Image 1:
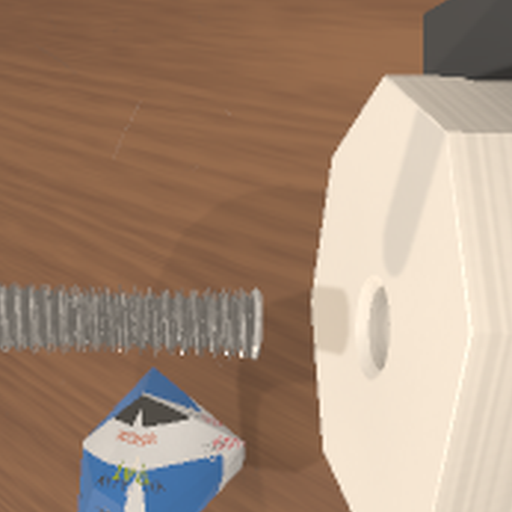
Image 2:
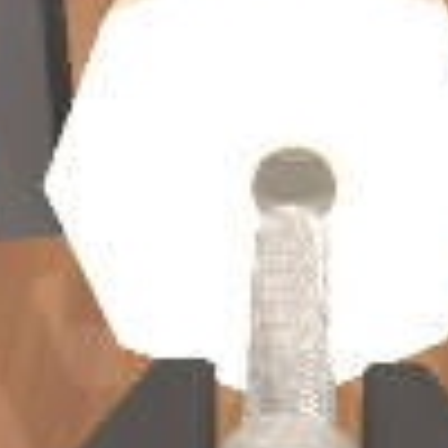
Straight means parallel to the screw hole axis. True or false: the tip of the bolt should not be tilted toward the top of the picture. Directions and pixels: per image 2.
True
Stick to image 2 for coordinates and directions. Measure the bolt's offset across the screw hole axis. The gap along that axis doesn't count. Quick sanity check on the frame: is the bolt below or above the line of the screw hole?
Below
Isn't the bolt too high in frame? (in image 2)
No
